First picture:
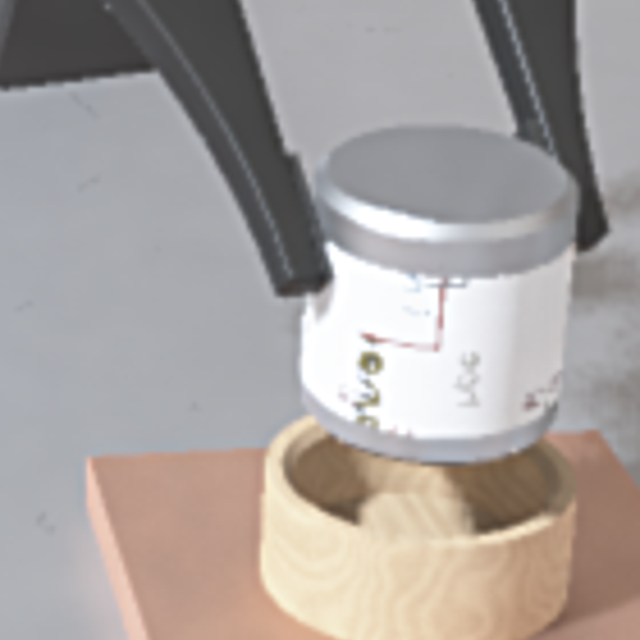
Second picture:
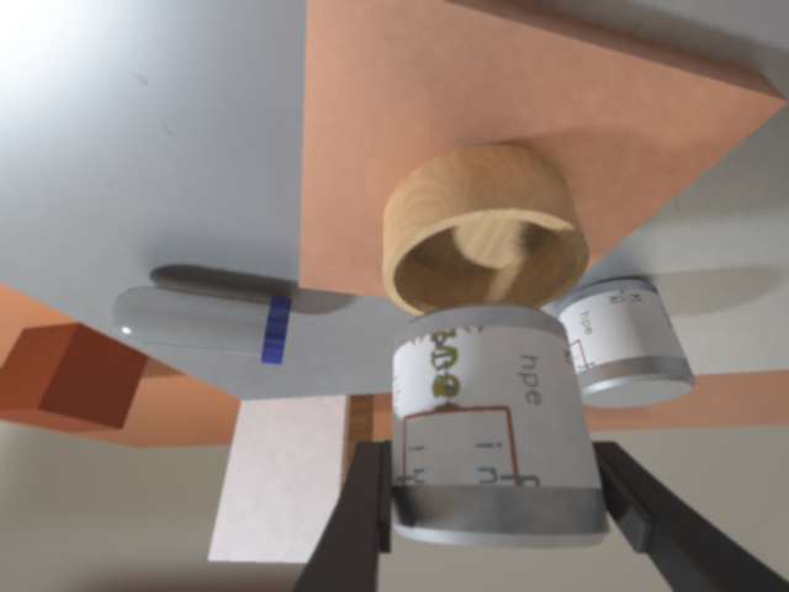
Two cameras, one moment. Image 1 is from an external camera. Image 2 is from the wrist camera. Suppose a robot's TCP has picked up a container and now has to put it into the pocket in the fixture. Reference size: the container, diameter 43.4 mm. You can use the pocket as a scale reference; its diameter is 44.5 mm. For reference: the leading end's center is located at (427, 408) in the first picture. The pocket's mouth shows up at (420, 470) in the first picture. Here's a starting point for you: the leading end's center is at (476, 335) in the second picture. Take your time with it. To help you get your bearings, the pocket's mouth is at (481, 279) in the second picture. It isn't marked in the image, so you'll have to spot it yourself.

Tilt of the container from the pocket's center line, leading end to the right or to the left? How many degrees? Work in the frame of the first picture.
0°
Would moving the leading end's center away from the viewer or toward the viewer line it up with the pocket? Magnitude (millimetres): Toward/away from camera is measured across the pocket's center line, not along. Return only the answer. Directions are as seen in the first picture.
5.0 mm away
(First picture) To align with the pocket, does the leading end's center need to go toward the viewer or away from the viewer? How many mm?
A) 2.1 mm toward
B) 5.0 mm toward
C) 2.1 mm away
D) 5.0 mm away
D
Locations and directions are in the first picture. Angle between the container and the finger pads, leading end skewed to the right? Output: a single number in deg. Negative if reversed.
1
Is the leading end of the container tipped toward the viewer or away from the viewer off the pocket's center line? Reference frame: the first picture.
away
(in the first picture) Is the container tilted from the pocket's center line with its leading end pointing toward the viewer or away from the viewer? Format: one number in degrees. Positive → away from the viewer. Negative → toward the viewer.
3
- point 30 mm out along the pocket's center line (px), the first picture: (431, 315)
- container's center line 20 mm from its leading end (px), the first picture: (435, 305)
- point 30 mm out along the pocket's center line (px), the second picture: (496, 387)
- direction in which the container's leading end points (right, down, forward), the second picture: [0.02, -0.88, 0.47]
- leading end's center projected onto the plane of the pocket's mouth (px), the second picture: (470, 288)
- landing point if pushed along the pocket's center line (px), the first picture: (421, 484)
